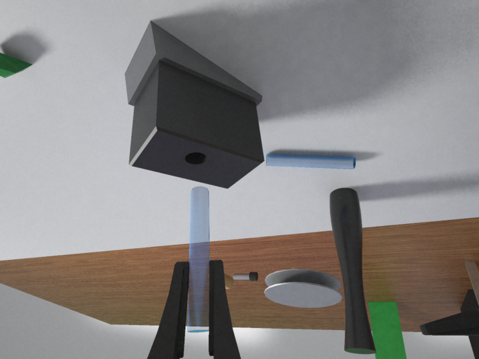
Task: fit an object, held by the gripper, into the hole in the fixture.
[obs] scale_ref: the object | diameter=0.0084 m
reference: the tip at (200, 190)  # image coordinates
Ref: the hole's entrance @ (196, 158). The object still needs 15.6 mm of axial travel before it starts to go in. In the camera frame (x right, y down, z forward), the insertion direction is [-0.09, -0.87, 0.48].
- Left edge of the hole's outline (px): (184, 158)
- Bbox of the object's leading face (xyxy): [191, 186, 208, 194]
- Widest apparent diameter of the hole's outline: 22 px
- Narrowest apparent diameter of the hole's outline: 12 px
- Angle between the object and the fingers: 18.8 degrees
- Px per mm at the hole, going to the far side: 1.1
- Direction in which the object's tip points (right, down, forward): [-0.06, -0.85, 0.52]
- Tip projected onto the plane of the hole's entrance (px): (199, 161)
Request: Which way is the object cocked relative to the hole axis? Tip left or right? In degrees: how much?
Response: Right, 2.1 degrees
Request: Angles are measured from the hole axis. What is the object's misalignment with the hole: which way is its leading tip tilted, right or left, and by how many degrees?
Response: Right, 2.1 degrees
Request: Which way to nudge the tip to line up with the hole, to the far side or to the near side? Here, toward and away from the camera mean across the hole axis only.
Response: Near side
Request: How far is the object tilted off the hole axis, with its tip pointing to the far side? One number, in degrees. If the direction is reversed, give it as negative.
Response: 2.5
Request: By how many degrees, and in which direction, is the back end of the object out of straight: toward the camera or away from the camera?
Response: 2.5°, toward the camera
